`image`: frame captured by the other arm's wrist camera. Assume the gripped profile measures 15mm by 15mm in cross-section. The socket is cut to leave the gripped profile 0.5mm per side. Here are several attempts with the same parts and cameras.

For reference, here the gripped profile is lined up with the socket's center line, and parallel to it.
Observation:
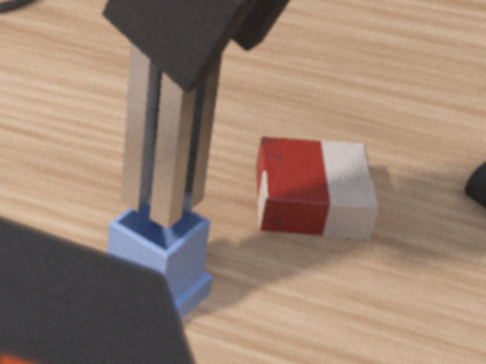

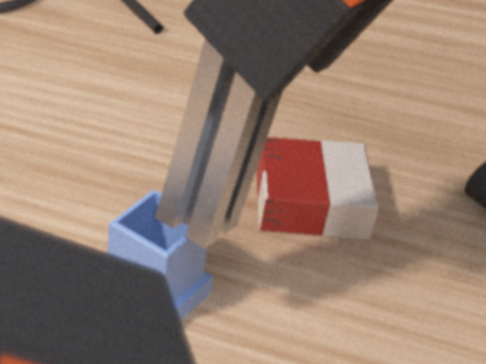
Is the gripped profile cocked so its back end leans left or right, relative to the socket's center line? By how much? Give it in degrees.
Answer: 8 degrees right
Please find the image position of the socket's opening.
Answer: (160, 220)
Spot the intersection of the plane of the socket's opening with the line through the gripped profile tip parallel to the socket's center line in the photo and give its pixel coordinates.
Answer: (193, 241)
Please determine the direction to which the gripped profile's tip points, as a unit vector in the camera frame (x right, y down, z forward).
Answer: [-0.15, 0.81, 0.57]

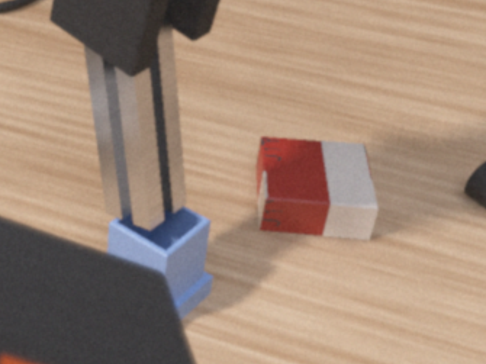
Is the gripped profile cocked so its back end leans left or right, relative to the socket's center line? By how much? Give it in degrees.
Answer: 9 degrees left
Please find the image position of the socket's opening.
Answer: (160, 220)
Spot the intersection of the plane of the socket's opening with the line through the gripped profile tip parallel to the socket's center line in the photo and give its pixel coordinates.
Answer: (145, 214)
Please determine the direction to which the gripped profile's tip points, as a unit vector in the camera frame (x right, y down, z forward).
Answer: [0.15, 0.86, 0.49]

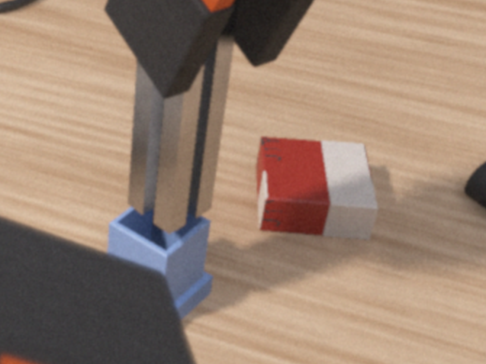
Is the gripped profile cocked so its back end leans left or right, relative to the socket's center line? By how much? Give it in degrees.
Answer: 0 degrees
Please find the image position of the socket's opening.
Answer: (160, 220)
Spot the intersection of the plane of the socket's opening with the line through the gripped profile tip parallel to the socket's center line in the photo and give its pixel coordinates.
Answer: (167, 225)
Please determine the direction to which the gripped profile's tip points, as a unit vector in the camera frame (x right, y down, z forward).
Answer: [0.01, 0.77, 0.64]

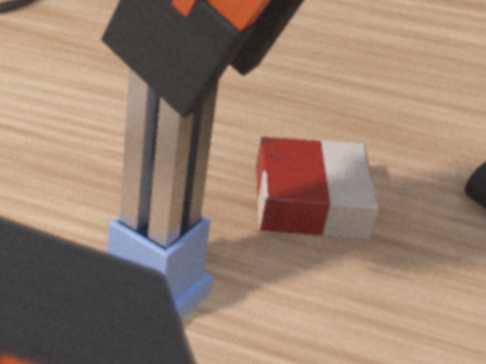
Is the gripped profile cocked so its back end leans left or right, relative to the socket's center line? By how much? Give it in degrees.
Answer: 0 degrees
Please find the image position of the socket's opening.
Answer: (160, 220)
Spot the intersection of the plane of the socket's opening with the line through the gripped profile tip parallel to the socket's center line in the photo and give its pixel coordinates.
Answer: (160, 220)
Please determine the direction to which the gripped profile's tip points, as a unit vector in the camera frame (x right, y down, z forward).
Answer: [0.01, 0.77, 0.64]

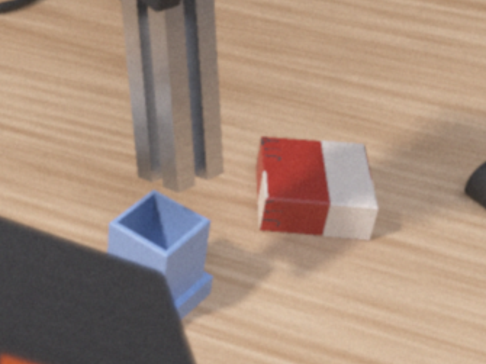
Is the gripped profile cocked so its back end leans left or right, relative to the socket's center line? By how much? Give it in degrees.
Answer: 10 degrees left
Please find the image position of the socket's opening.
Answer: (160, 220)
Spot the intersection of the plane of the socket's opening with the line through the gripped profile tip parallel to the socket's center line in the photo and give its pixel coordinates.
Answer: (174, 225)
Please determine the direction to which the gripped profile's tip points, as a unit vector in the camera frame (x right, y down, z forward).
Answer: [0.13, 0.91, 0.40]

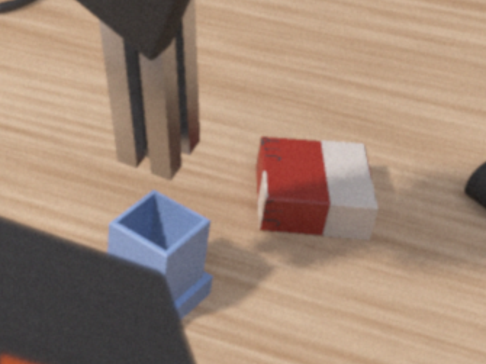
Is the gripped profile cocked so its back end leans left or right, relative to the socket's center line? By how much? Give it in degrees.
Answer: 7 degrees left
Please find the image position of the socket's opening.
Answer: (160, 220)
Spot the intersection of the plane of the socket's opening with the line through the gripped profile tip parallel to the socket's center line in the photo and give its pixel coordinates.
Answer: (153, 216)
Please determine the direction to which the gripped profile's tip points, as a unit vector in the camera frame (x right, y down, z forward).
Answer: [0.15, 0.67, 0.73]

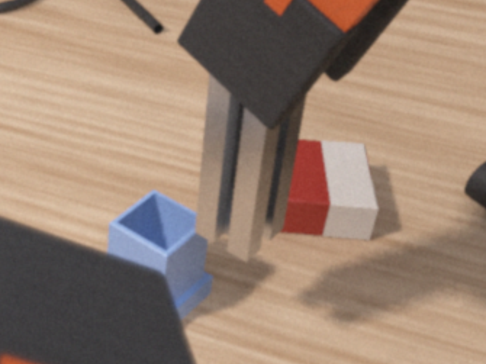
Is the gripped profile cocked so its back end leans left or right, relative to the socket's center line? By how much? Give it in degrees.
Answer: 2 degrees left
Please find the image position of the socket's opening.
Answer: (160, 220)
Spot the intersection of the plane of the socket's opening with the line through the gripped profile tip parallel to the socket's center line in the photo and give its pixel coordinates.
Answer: (233, 261)
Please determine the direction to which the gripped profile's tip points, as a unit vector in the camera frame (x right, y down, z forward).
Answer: [0.04, 0.75, 0.66]
